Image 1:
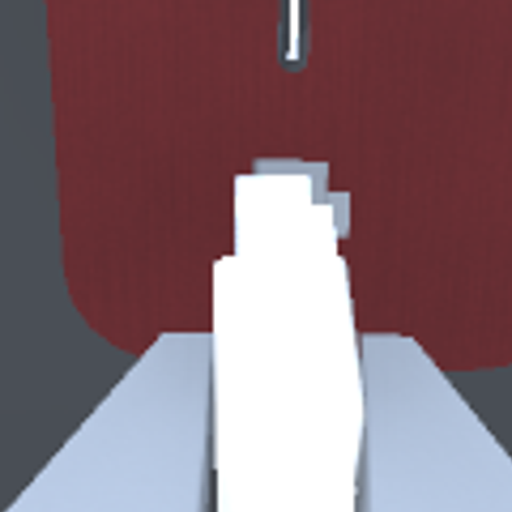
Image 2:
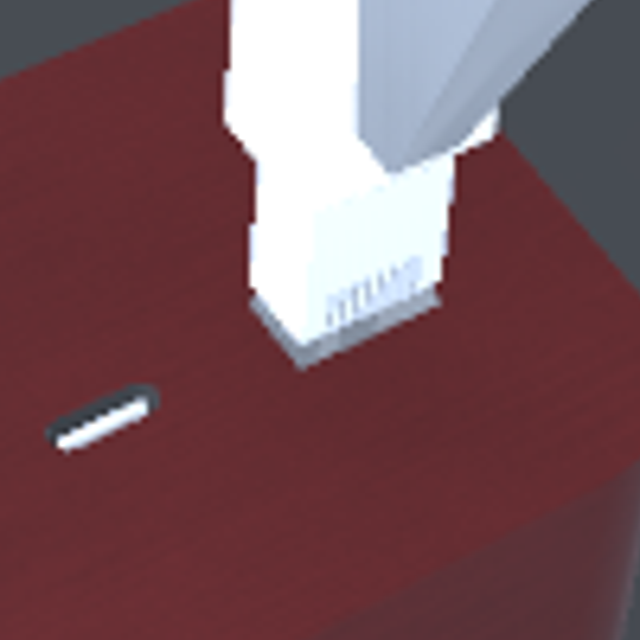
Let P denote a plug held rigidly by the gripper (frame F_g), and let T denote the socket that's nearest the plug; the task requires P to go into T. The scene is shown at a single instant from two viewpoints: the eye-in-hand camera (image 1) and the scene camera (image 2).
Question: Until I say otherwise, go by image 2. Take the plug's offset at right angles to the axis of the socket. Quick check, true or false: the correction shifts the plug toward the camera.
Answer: False
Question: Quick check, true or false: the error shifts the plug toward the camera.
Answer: True
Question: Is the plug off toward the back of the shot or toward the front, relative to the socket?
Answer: Toward the front
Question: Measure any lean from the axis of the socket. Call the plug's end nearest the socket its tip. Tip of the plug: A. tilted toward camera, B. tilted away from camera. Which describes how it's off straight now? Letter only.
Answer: A
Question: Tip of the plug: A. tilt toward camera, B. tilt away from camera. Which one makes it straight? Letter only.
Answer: B
